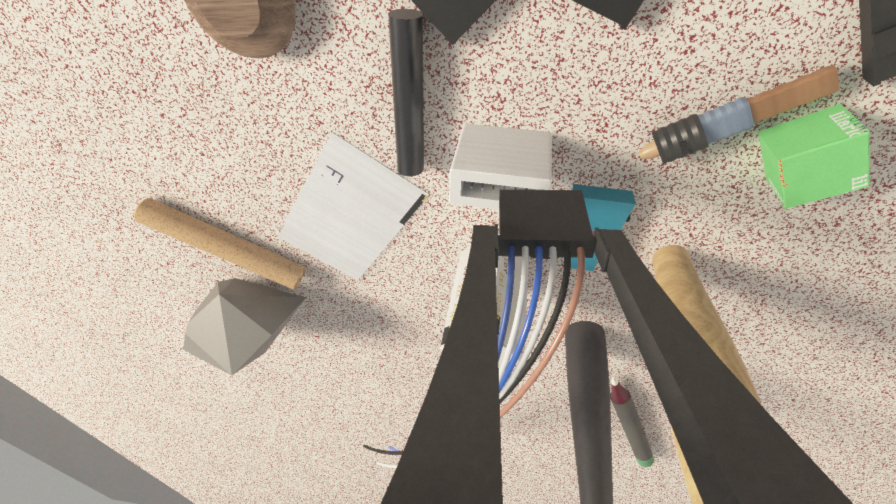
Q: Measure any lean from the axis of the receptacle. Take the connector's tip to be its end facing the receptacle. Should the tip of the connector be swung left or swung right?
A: It should be swung right.
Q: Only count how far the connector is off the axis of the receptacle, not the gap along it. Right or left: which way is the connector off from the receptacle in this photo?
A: It's off to the right.
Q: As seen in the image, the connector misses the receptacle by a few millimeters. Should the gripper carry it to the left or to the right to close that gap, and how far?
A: To the left, 15.0 mm
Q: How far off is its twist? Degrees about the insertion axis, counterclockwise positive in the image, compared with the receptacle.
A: +4
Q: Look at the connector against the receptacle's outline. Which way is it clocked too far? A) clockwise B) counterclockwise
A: B
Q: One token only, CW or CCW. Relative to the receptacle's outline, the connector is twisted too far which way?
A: CCW
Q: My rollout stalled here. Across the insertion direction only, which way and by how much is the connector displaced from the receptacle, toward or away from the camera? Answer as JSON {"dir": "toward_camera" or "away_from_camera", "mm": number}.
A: {"dir": "toward_camera", "mm": 5.7}
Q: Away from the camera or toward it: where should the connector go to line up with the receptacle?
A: Away from it
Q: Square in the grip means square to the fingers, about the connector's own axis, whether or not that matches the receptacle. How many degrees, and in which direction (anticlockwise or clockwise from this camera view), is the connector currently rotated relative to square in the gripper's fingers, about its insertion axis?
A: 2°, anticlockwise
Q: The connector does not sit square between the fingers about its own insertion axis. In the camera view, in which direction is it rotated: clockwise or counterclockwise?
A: Counterclockwise
